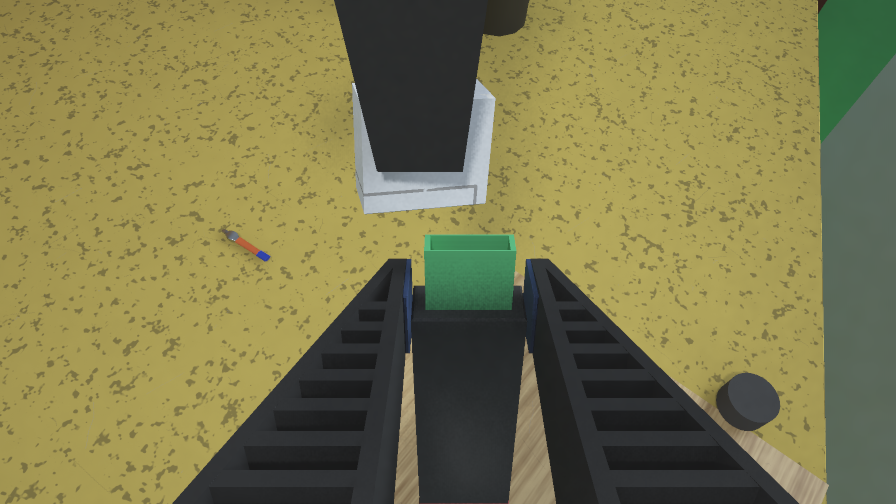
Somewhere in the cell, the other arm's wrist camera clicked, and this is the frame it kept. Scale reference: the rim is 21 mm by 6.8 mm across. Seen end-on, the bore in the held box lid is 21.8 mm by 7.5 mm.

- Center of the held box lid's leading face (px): [419, 196]
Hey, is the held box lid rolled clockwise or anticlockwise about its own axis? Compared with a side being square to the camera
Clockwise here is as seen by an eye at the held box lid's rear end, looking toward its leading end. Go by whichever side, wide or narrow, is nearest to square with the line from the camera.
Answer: Anticlockwise
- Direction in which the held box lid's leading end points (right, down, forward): [-0.05, 0.83, 0.55]
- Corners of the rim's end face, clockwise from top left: [424, 234], [513, 234], [516, 250], [424, 250]
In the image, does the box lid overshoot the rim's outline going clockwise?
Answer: No.
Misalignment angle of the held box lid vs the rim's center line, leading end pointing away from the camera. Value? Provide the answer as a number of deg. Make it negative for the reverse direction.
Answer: -2
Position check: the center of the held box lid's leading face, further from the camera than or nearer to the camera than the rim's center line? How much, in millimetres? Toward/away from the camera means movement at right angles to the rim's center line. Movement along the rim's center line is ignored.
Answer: Further, 0.9 mm
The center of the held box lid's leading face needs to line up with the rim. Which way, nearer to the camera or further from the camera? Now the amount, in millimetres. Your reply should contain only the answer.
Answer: Nearer, 0.9 mm
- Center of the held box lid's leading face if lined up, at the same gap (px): [470, 198]
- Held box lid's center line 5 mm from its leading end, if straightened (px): [419, 176]
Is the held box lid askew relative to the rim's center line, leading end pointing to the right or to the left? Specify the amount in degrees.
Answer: Left, 3 degrees
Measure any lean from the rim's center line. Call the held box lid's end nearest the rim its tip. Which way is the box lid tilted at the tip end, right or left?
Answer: Left
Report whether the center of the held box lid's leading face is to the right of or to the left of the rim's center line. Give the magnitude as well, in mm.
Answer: Left, 11.3 mm
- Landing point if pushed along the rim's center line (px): [421, 240]
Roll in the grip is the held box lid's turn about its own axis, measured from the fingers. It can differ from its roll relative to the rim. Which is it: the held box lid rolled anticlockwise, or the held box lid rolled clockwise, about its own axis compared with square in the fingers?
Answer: Anticlockwise
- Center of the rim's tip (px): [469, 242]
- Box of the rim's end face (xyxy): [424, 234, 516, 250]
